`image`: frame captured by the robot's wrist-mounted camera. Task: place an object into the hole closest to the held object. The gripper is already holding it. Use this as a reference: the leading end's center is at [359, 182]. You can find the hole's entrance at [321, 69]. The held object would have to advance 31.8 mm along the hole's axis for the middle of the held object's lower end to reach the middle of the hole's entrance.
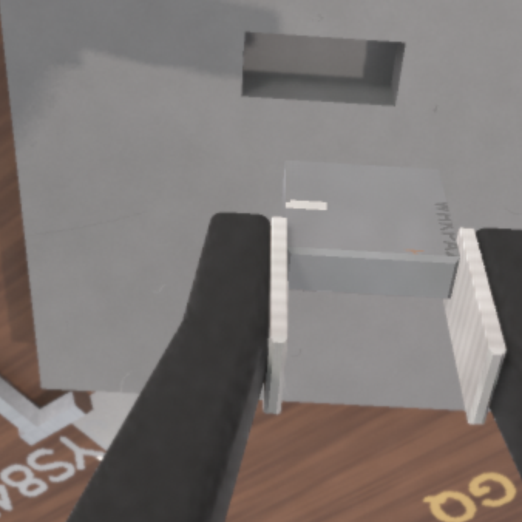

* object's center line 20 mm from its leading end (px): [369, 267]
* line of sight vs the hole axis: 25°
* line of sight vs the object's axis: 32°
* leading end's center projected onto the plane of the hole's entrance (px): [346, 82]

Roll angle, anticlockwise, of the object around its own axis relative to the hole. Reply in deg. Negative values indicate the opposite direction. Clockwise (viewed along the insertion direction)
0

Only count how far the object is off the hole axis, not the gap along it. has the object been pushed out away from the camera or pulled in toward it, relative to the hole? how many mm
pushed out away from the camera, 2.8 mm

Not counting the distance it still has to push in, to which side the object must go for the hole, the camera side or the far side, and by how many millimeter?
To the camera side, 2.8 mm.
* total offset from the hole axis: 4.7 mm
